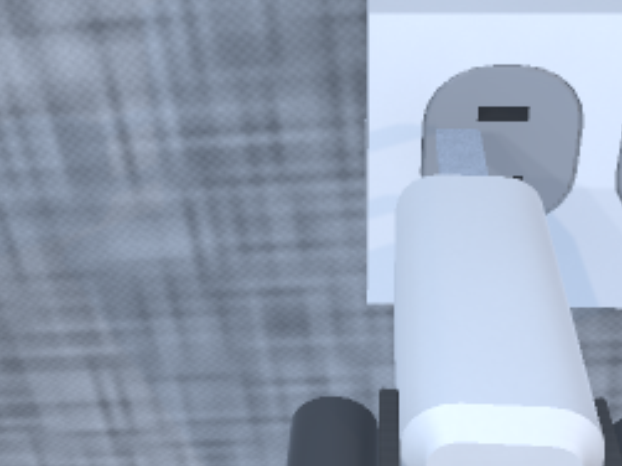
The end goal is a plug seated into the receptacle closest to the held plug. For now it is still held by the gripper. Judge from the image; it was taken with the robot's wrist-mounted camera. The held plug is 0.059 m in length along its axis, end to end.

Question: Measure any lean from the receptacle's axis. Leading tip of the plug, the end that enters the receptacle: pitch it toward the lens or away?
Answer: Toward the lens

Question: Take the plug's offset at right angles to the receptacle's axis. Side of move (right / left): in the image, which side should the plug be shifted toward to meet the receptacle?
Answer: Right

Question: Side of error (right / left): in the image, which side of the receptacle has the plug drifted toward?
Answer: Left
